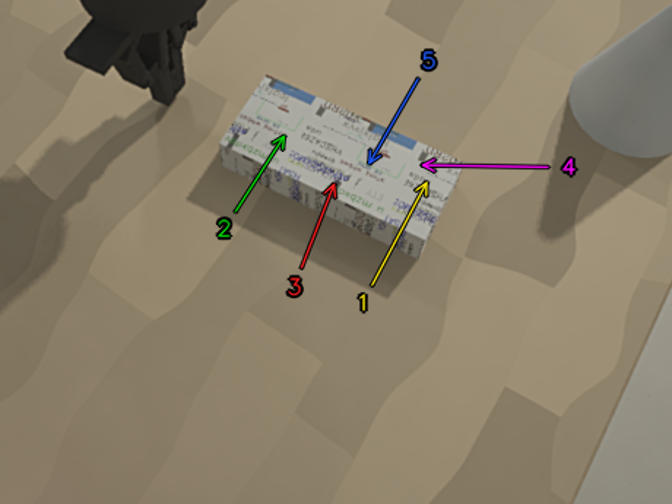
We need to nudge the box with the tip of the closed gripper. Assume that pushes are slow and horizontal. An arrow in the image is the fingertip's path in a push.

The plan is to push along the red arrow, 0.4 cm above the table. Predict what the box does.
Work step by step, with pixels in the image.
The push goes from (301, 267) to (333, 184).
In the image, it goes mostly up.
The center of mass is at (340, 164). Projected to the push's height, it's at (339, 171).
The push's line passes through the center of mass.
Pushing up, through the center of mass, slides it with almost no turn.
Answer: It slides along with almost no turn.
